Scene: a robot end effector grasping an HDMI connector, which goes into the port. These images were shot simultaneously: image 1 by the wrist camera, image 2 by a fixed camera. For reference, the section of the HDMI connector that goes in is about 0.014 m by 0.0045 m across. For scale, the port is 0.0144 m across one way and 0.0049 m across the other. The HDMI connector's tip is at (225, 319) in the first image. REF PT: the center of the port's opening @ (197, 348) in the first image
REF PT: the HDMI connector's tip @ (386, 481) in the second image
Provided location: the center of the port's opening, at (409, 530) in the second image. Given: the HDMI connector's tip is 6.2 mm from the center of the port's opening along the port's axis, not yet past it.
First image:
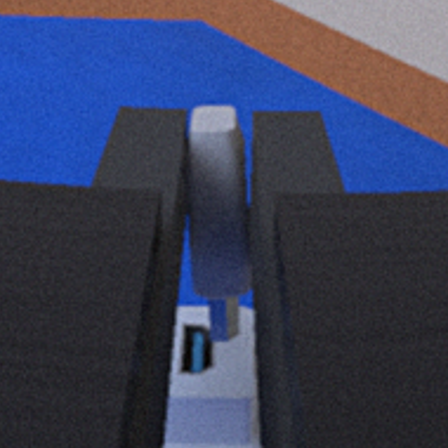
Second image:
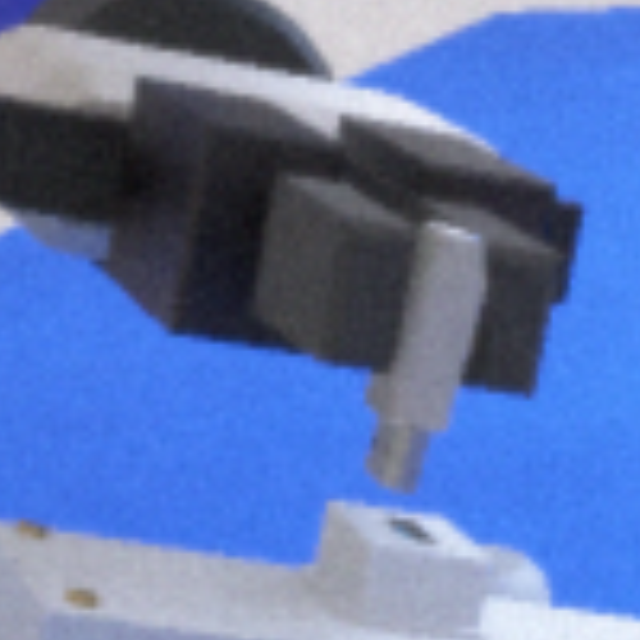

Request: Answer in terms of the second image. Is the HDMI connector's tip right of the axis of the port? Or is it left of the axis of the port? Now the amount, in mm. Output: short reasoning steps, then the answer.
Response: Tip at (386, 481), port at (409, 530)
Gap along the axis ≈ 6.2 mm
Pushed straight in, it lands at (377, 525)
Its miss has a component of 31.9 px left
Scale that way ≈ 7.28 px/mm
Offset = 31.9 / 7.28 = 4.4 mm
Answer: left, 4.4 mm
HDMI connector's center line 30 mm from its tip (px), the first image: (215, 153)
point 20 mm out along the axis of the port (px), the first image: (197, 246)
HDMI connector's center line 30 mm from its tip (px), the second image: (443, 272)
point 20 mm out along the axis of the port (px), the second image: (438, 390)
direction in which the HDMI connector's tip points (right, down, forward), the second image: [-0.28, 0.93, 0.23]
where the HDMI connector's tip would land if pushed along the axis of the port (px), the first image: (225, 349)
